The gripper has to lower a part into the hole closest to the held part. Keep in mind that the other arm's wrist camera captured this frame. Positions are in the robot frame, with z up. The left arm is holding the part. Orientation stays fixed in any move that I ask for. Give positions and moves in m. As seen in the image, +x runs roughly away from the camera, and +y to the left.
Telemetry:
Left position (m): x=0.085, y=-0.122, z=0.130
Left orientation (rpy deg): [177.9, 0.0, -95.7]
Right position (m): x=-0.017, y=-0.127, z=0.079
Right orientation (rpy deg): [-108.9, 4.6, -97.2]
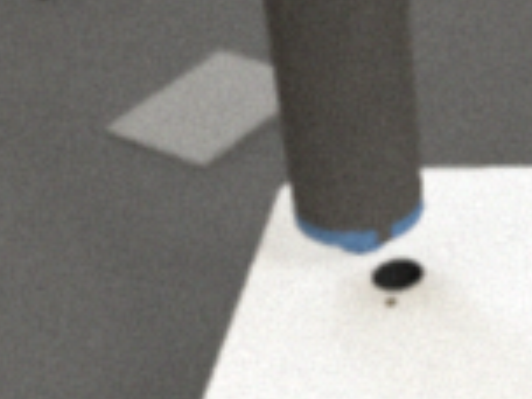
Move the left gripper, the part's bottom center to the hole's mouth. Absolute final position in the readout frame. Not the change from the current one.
x=0.087, y=-0.127, z=0.120
